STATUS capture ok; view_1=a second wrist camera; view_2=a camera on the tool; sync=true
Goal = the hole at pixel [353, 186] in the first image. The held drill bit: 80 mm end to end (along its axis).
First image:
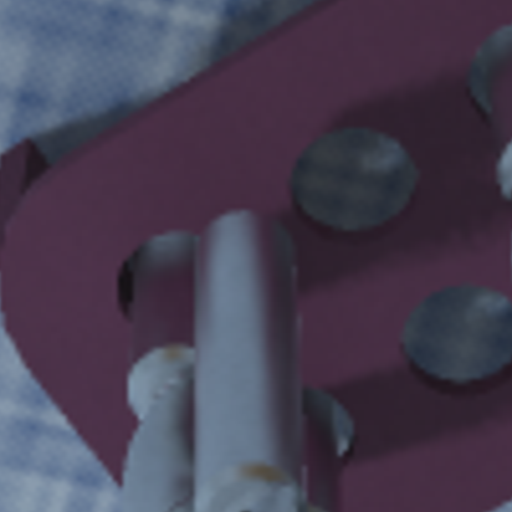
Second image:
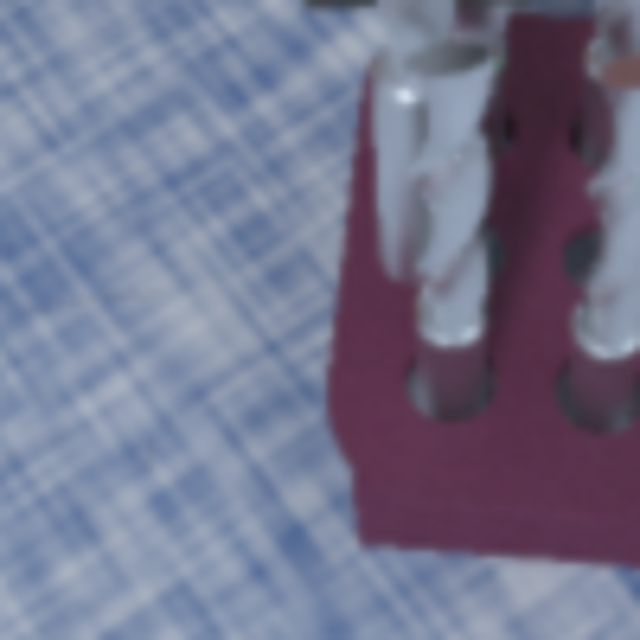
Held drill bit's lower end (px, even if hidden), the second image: (415, 257)
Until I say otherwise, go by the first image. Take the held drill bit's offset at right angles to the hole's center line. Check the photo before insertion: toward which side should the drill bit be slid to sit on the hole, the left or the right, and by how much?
The right, 8.0 mm
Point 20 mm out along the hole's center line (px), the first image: (362, 313)
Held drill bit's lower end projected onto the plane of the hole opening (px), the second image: (417, 302)
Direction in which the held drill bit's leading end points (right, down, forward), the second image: [0.02, 0.55, 0.84]
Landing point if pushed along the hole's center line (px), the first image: (244, 189)
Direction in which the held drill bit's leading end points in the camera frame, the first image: [0.01, -0.47, 0.88]
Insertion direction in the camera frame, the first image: [0.02, -0.46, 0.89]
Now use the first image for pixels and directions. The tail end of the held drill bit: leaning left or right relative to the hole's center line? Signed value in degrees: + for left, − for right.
0
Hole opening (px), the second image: (462, 248)
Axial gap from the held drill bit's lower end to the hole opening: 10.1 mm
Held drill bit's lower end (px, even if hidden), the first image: (244, 251)
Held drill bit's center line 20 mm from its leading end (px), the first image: (248, 389)
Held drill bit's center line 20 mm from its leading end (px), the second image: (414, 157)
